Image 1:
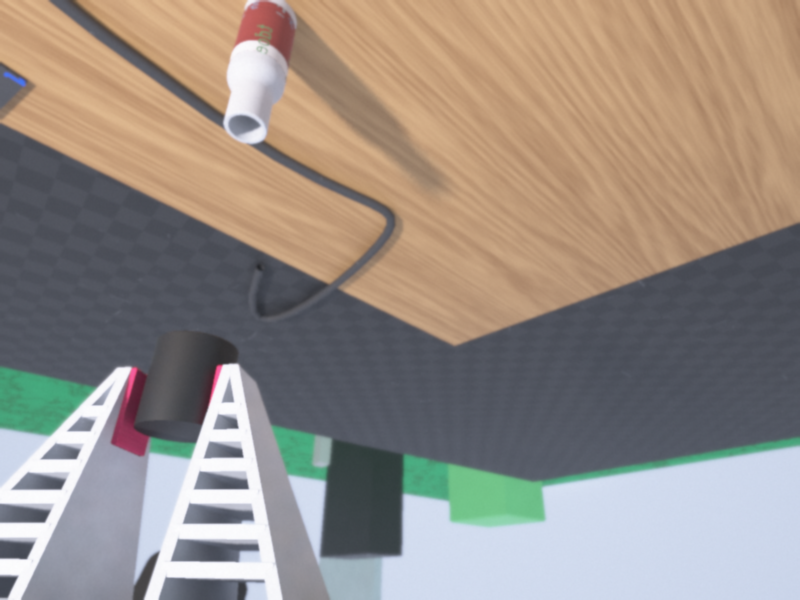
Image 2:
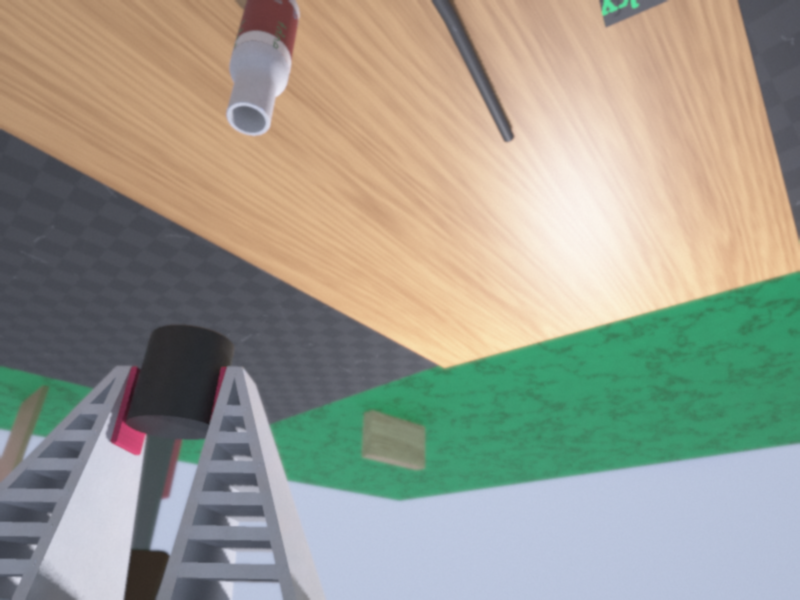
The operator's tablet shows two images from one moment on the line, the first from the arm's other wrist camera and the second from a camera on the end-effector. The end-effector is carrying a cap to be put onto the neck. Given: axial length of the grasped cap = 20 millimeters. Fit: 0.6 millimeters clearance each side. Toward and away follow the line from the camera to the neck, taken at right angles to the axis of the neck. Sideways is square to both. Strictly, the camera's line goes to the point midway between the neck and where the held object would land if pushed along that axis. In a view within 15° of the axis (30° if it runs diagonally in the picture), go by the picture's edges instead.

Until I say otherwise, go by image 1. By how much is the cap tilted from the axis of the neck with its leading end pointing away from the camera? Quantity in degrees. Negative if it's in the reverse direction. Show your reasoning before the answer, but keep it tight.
If it were straight, the cap would be seen about 68° from end-on
It's seen about 68° from end-on
Its back end leans 68 - 68 = 0°
Final answer: 0

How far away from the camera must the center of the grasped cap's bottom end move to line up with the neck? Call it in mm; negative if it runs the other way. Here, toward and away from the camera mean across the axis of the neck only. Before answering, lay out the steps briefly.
Image 1: leading end at (198, 347), neck at (245, 128)
Image 2: leading end at (193, 341), neck at (248, 119)
Let g be the gap along the axis, d the offset away from image 1's camera, and s the offset to the right in image 1
s ≈ 0.8 mm
In image 1 it looks 51.1 mm out along the axis: 0.71 g + 0.71 d = 51.1
In image 2 it looks 51.0 mm out along the axis: 0.7 g - 0.71 d - 0.07 s = 51.0
Solving: g = 72.5 mm, d = -0.5 mm
Final answer: 0.5

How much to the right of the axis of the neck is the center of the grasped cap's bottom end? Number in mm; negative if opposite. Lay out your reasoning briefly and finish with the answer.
Leading end at (198, 347), neck at (245, 128)
Gap along the axis ≈ 72.6 mm
Pushed straight on, it lands at (248, 127)
Its miss has a component of 2.7 px to the right
Scale that way ≈ 3.52 px/mm
Offset = 2.7 / 3.52 = 0.8 mm
Final answer: 0.8

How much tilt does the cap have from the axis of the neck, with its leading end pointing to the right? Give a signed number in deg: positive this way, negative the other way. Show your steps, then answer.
Leading end at (198, 347)
20 mm back along its center line: (179, 432)
If it were straight, that would be at (179, 432)
The difference has a component of 0.0 px to the right
At about 4.94 px/mm, that's 0.0 / 4.94 = 0.0 mm
Its back end leans asin(0.0 / 20) = 0° that way
Final answer: 0
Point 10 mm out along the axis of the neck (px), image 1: (240, 152)
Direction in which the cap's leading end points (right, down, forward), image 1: [0.02, -0.87, 0.49]
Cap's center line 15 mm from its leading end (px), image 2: (178, 405)
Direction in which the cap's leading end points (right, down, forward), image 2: [0.02, -0.87, 0.49]
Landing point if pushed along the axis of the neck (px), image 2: (245, 119)
